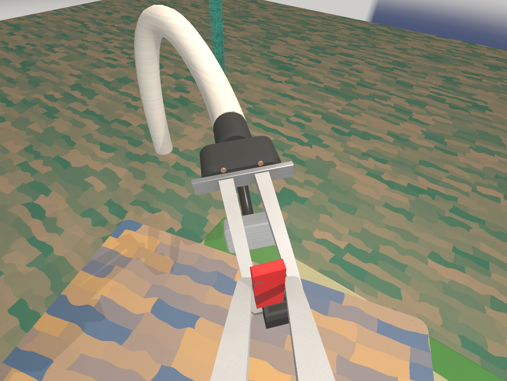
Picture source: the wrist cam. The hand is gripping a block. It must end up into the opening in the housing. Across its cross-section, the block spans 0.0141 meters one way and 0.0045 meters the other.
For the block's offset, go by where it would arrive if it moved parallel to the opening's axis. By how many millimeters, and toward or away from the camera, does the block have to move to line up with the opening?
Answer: 1.4 mm away from the camera.
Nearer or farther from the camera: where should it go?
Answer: farther
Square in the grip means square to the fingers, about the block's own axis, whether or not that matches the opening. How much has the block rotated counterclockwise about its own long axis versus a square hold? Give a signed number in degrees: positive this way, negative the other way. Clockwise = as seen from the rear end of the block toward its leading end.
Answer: 14
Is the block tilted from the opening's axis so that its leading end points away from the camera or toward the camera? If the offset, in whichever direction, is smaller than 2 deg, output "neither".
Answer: neither
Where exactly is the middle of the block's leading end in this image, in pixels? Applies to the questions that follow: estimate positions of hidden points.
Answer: (269, 301)
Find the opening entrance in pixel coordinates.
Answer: (281, 302)
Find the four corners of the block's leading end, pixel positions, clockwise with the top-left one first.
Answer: (255, 300), (280, 294), (282, 301), (257, 307)
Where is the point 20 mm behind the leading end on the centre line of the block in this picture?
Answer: (268, 285)
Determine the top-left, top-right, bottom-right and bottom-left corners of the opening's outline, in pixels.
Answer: (266, 300), (292, 294), (296, 304), (268, 311)
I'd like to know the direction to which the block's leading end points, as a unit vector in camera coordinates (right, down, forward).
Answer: [0.06, 0.68, 0.74]
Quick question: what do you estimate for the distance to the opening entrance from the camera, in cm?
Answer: 14.8 cm
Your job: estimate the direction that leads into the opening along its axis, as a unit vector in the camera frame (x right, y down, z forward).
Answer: [0.06, 0.68, 0.74]
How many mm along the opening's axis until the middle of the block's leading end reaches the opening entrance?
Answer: 5.6 mm
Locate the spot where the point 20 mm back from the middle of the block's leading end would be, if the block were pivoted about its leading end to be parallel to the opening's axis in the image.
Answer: (268, 285)
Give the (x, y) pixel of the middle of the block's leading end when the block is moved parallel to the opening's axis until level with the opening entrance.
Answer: (269, 304)
